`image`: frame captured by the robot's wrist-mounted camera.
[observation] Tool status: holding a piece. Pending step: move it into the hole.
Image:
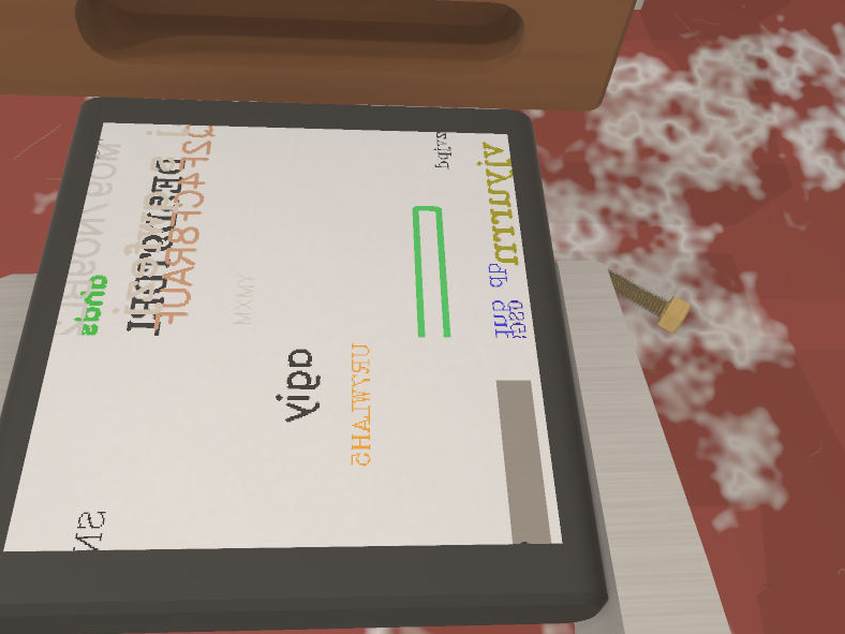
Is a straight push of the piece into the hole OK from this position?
Not yet. Move the piece 1.3 mm to the left and 1.4 mm nearer to the camera. Then guide it straight in.
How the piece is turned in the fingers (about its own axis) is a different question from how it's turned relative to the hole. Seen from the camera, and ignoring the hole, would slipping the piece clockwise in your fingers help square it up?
No
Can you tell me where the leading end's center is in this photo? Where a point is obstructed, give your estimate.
(312, 125)
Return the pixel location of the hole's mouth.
(305, 33)
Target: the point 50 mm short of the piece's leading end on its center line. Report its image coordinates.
(295, 512)
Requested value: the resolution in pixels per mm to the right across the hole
7.6
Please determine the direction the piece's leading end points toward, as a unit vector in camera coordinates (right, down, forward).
[-0.04, -0.84, 0.54]
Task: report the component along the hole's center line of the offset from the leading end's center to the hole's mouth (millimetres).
15.4 mm
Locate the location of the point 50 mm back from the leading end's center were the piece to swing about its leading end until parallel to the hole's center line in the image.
(297, 512)
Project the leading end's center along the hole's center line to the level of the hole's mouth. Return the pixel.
(315, 43)
